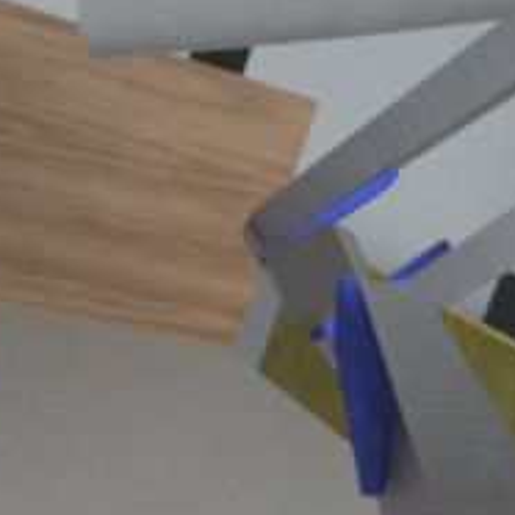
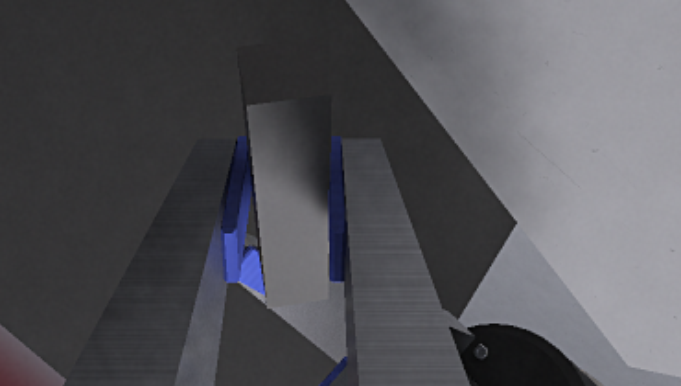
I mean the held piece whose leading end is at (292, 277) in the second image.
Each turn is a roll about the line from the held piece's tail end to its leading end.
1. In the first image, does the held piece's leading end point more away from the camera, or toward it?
toward
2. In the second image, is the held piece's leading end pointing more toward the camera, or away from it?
away
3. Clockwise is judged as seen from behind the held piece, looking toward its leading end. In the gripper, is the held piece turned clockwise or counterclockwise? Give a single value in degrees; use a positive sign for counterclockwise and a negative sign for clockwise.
10
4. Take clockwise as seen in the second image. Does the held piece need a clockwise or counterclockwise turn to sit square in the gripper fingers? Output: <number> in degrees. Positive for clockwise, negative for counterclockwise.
10
